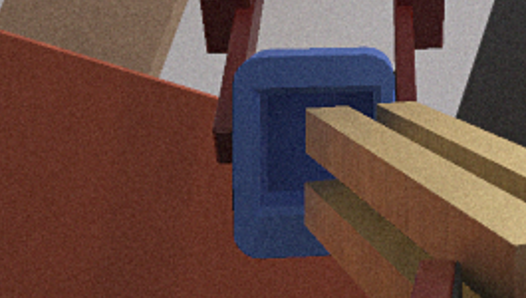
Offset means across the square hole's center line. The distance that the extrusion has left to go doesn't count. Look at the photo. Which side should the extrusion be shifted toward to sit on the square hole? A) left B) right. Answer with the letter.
A
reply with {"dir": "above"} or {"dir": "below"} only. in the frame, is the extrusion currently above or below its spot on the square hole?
{"dir": "below"}
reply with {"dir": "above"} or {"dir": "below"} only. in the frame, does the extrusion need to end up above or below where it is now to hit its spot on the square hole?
{"dir": "above"}
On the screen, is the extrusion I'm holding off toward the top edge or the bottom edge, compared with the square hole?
bottom
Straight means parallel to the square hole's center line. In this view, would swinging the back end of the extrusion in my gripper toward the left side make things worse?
No
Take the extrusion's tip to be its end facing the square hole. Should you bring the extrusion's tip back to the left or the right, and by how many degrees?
The right, 17°
